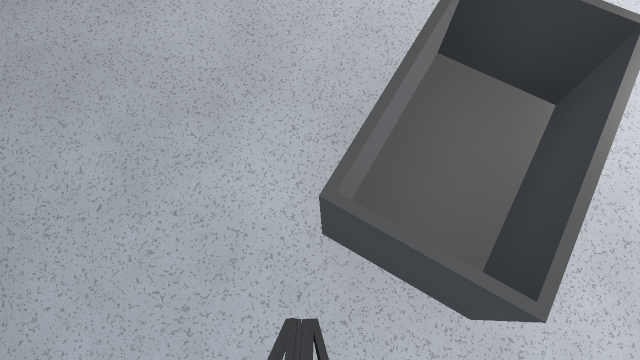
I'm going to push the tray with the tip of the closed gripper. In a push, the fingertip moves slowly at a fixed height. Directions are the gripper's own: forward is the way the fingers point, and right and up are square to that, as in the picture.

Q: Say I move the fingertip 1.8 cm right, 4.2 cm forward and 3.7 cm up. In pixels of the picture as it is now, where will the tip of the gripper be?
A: [347, 181]

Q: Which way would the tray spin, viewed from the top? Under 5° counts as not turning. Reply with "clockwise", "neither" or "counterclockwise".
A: clockwise

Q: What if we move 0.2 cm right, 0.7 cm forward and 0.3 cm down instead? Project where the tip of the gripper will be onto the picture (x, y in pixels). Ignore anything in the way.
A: [308, 315]
